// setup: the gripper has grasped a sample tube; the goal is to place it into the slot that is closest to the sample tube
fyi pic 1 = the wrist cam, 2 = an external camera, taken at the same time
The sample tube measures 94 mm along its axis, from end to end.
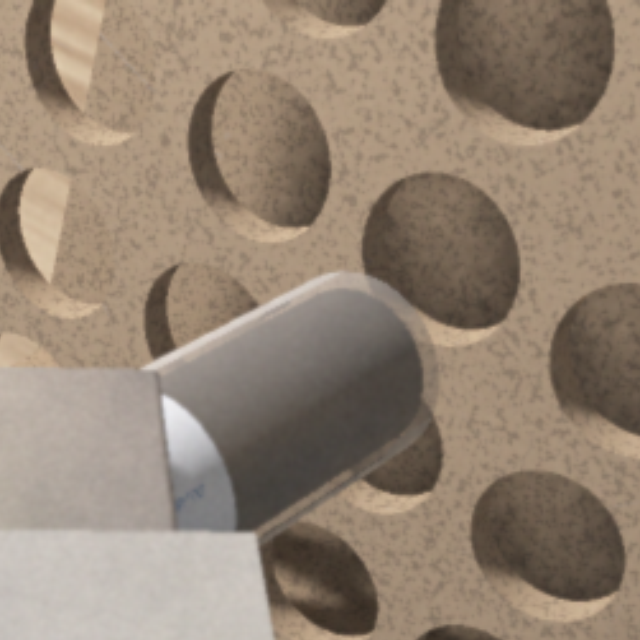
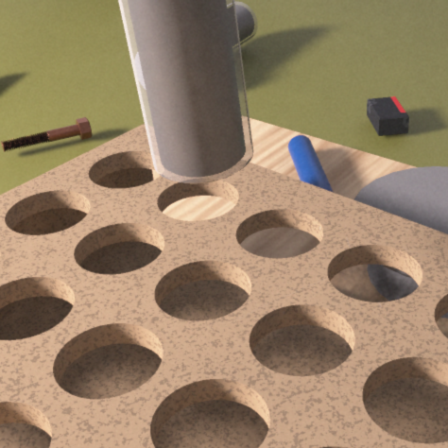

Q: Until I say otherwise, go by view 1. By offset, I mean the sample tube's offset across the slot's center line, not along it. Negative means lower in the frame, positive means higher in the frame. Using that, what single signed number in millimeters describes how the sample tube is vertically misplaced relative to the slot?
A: -5.3 mm
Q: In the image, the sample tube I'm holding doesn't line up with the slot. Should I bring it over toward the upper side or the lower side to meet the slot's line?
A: upper
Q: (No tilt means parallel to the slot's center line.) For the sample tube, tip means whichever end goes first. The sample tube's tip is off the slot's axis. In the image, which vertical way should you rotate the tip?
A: Up
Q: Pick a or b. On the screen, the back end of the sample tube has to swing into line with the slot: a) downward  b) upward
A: a
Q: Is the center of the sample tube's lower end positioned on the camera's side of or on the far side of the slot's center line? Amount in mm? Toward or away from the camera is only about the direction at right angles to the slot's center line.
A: Camera's side, 5.4 mm
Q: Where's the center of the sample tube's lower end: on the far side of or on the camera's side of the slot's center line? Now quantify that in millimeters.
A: Camera's side, 5.4 mm
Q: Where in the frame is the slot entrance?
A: (439, 261)
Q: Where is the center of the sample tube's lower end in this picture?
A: (360, 364)
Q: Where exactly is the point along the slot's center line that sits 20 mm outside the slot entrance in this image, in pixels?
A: (371, 308)
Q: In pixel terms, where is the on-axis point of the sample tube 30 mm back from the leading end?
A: (228, 442)
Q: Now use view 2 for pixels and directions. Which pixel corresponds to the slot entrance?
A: (203, 289)
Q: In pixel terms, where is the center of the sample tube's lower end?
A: (204, 159)
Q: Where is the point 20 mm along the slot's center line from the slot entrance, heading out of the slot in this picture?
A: (196, 228)
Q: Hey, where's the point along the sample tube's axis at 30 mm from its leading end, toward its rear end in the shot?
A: (185, 47)
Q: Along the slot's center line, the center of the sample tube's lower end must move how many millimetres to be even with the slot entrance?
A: 36.1 mm
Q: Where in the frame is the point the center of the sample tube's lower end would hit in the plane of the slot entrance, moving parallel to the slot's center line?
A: (215, 273)
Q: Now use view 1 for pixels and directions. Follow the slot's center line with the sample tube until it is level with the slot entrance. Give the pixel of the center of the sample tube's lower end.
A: (485, 272)
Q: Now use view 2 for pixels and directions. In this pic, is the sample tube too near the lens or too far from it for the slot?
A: Too far
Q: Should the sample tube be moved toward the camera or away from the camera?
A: toward the camera
